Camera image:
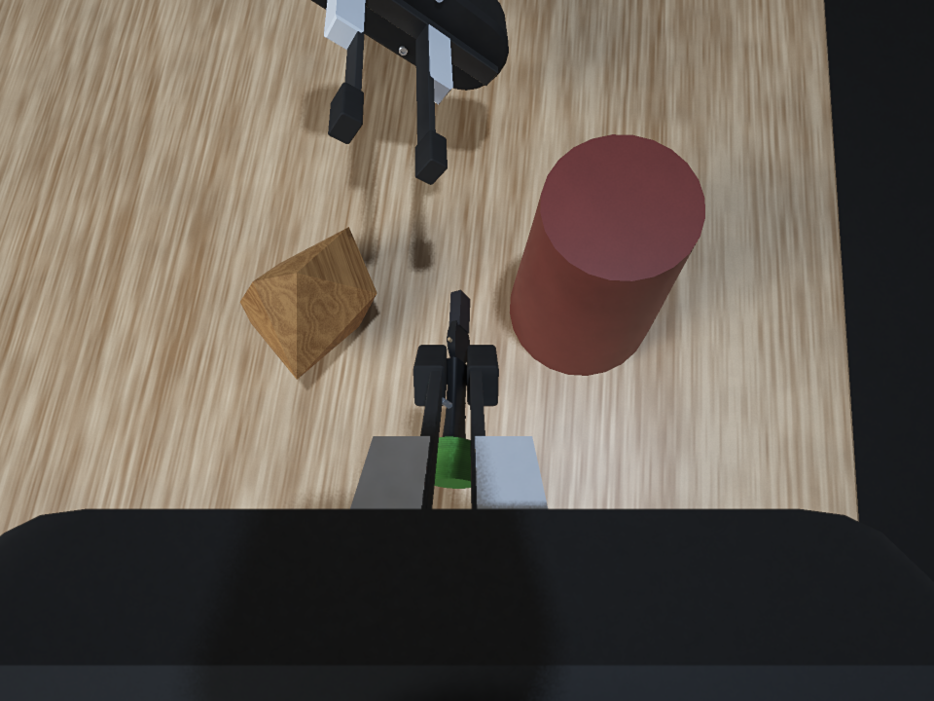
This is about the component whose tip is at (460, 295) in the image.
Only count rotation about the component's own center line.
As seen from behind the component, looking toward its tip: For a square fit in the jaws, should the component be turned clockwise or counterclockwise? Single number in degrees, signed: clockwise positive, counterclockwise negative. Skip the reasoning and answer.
27.9
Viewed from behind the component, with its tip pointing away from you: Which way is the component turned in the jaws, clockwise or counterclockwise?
counterclockwise
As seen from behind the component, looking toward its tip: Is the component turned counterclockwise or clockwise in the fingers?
counterclockwise
